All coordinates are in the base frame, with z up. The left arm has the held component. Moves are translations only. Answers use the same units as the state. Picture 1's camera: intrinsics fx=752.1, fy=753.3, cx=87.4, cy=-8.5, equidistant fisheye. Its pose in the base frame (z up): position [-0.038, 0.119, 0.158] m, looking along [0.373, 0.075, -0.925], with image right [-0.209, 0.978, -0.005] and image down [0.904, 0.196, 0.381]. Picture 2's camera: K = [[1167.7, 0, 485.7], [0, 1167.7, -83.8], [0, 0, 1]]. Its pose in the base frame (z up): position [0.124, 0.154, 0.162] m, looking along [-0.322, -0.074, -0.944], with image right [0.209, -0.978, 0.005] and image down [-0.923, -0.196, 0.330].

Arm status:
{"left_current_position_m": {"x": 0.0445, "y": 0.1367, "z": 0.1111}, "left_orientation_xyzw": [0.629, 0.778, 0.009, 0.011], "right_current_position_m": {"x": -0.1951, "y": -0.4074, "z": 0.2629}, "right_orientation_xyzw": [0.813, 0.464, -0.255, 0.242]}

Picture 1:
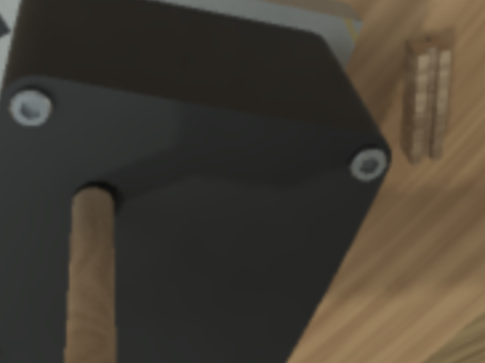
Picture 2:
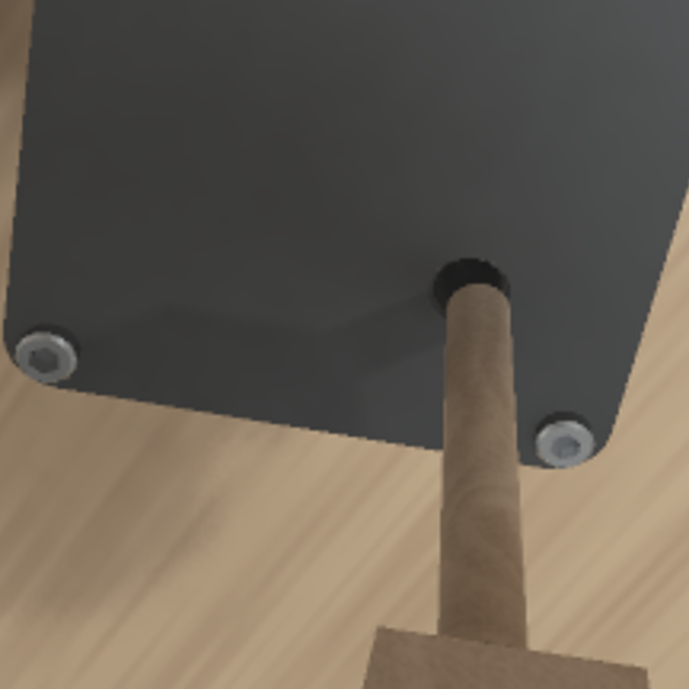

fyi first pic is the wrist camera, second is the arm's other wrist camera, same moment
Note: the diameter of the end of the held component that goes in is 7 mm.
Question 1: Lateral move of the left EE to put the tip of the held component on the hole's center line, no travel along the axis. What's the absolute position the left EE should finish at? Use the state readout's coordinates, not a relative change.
{"x": 0.0453, "y": 0.1379, "z": 0.1111}

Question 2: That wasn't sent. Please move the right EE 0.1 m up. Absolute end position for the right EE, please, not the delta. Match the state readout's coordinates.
{"x": -0.1951, "y": -0.4074, "z": 0.3629}

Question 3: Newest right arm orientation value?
[0.813, 0.464, -0.255, 0.242]
